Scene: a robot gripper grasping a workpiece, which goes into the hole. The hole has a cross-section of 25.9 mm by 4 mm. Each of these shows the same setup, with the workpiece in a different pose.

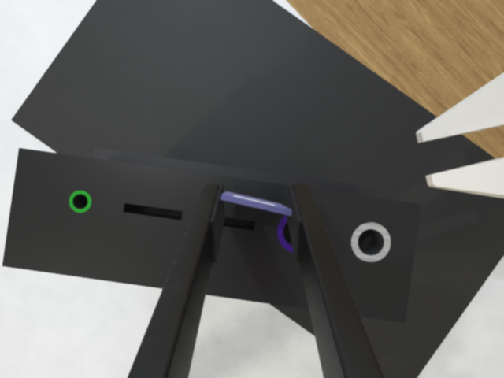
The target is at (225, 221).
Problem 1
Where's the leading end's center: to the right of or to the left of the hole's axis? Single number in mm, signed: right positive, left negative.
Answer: 12
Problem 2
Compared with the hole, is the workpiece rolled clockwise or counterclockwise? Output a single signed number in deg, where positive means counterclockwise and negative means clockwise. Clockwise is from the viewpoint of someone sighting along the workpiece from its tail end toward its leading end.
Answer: -5
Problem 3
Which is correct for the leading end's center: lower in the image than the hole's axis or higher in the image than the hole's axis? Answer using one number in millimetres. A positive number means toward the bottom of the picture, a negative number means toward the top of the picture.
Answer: -10
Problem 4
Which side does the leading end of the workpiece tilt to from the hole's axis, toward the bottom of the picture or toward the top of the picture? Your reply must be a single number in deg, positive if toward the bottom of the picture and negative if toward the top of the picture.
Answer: -1
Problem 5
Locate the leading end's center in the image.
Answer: (253, 199)
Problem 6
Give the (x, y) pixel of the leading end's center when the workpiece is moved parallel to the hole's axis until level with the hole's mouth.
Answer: (253, 199)

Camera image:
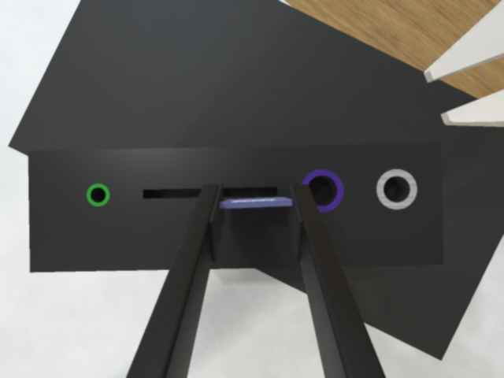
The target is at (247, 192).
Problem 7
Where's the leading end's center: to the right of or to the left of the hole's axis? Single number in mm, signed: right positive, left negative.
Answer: 4
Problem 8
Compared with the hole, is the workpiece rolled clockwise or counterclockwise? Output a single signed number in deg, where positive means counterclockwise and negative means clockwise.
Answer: 1
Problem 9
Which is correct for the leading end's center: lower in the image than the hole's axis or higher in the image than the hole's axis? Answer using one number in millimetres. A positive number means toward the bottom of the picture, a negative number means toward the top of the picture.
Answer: 4
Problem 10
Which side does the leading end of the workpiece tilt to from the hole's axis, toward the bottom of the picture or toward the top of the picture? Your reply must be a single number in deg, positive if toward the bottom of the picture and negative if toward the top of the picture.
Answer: 0
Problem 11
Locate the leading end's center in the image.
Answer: (255, 200)
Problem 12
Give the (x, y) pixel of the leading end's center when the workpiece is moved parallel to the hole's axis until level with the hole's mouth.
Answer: (255, 200)

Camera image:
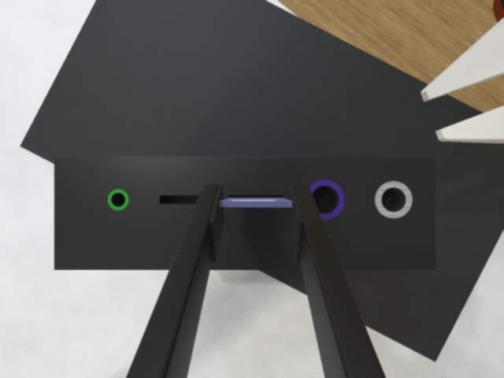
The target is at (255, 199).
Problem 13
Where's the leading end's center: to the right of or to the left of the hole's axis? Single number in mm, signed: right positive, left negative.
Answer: 0
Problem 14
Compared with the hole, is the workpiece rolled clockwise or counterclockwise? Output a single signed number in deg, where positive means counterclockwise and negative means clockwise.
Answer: 0
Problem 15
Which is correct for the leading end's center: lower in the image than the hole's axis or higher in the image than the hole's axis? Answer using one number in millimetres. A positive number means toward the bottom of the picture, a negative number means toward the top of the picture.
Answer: 0
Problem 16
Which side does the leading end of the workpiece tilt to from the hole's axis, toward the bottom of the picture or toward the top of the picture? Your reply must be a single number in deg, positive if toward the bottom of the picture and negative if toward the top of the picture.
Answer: 0
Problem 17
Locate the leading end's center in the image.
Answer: (255, 200)
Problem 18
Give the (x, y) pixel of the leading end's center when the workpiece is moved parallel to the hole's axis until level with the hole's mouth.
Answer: (255, 199)

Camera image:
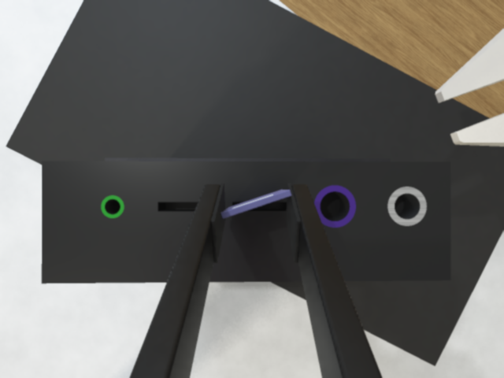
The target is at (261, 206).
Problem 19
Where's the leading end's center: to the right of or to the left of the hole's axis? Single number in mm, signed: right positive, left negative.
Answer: -3
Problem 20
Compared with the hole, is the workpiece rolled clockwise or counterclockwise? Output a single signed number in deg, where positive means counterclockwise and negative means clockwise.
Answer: 19
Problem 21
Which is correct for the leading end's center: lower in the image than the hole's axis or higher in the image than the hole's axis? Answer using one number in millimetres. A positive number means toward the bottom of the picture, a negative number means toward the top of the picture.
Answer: -3
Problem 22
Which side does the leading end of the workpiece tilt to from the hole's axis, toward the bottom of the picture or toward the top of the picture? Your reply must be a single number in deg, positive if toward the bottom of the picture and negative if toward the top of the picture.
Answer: 0
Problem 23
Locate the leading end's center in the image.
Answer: (256, 200)
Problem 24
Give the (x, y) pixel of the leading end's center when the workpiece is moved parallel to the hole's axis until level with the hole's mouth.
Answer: (255, 200)

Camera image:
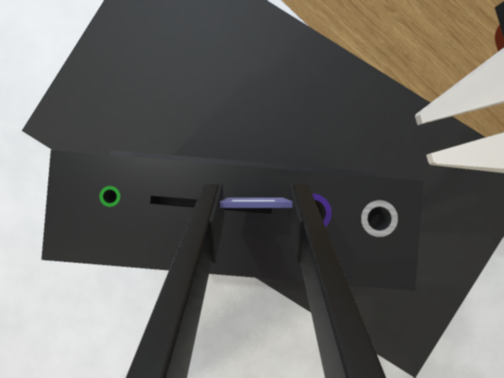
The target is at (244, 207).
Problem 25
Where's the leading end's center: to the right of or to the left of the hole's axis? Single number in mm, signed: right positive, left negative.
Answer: 5
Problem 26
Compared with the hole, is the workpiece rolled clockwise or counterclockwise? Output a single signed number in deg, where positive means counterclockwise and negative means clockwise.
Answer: 5
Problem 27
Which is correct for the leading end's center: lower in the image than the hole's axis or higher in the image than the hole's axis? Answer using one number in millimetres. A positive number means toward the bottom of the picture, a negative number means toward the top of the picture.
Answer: -4
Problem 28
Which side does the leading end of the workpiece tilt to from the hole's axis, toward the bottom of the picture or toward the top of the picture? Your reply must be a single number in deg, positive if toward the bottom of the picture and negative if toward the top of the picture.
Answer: -1
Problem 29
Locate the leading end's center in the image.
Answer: (255, 200)
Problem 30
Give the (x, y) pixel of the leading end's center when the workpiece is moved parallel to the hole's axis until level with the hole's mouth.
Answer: (255, 199)

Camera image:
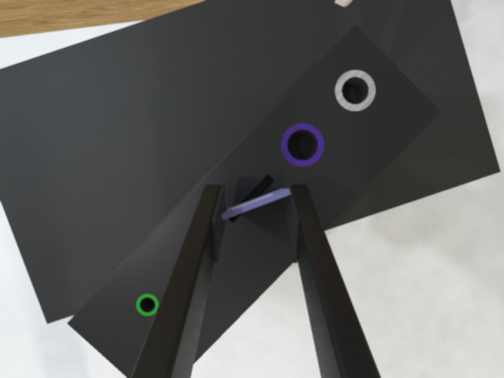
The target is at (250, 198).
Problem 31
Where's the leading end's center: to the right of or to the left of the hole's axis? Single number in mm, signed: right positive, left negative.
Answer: 2
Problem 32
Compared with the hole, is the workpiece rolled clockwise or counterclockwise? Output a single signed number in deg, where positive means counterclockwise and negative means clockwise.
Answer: -25
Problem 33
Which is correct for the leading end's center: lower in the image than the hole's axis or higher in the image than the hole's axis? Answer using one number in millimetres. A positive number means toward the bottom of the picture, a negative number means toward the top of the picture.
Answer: 1
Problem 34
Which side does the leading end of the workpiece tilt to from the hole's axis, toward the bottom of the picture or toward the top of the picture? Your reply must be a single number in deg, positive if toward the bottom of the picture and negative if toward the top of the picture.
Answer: 3
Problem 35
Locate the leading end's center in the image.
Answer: (255, 200)
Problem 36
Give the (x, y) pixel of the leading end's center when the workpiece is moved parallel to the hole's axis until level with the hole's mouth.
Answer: (255, 200)

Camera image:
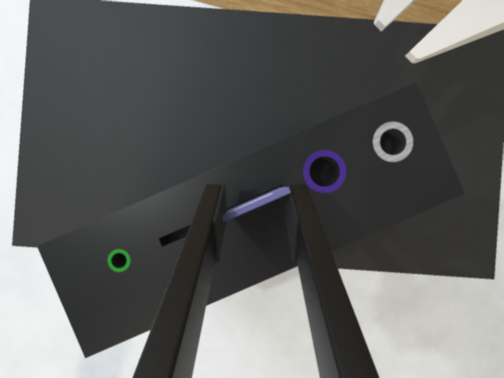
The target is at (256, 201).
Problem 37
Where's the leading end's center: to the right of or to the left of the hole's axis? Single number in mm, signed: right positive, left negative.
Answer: 0
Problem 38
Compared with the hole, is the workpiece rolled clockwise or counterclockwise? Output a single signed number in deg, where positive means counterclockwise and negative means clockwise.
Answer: 0
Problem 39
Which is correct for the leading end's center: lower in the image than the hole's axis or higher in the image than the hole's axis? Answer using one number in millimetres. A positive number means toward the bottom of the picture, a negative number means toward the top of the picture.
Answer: 0
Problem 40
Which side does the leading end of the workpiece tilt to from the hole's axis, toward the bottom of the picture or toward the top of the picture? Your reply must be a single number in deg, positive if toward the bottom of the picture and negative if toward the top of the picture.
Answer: 0
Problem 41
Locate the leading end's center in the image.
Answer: (255, 200)
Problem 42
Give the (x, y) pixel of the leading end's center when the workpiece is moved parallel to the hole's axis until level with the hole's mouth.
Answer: (255, 200)
